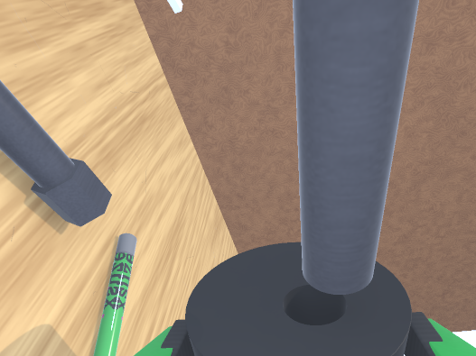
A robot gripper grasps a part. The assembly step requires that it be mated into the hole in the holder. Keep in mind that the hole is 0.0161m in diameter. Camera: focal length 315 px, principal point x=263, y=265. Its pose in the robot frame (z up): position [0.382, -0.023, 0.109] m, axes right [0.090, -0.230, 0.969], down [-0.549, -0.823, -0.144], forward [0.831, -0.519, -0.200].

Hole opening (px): x=314, y=303
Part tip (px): x=337, y=269
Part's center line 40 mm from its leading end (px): x=350, y=62
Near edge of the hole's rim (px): x=312, y=325
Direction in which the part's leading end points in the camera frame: [0.11, 0.74, 0.66]
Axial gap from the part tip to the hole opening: 12 mm
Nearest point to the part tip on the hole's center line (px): x=314, y=264
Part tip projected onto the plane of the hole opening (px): x=335, y=308
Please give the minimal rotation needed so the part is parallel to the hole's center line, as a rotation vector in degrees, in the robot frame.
[0, 1, -8]
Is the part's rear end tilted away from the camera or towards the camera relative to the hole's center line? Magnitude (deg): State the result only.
Towards, 9°
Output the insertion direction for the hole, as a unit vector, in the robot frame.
[0.00, -0.99, -0.14]
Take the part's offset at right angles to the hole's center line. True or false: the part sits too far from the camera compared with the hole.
False
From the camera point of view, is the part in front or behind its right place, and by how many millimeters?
In front, 2 mm
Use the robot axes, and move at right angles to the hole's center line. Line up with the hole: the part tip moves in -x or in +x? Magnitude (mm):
+x, 2 mm
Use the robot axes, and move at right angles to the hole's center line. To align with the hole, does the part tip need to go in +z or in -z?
-z
